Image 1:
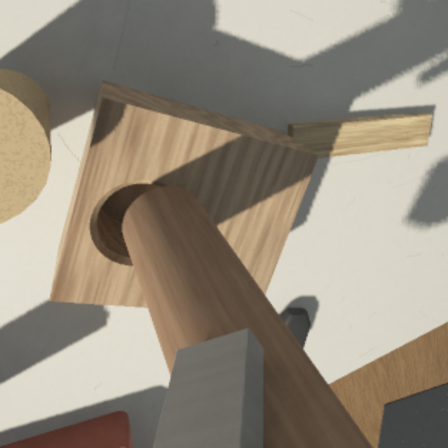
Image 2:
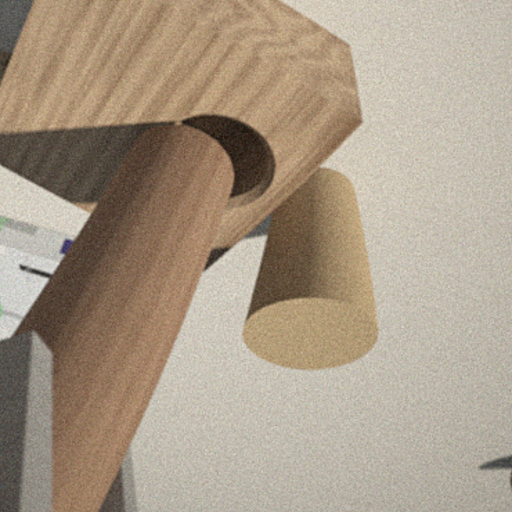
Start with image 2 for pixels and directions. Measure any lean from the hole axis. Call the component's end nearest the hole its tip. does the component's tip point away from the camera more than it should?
yes

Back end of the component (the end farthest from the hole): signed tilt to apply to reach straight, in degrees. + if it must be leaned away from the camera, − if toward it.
5°

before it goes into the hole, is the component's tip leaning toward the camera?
no

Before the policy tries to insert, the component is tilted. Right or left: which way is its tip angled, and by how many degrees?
Right, 6 degrees

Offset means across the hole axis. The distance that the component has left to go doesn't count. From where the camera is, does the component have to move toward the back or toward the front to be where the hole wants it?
front

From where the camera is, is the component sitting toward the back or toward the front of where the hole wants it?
back

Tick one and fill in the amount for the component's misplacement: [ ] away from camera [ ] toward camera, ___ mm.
Away from camera, 1.1 mm

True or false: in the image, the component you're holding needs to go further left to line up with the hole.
False

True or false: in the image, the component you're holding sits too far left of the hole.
True

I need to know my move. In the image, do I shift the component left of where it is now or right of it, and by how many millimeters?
Right of it, 6.8 mm
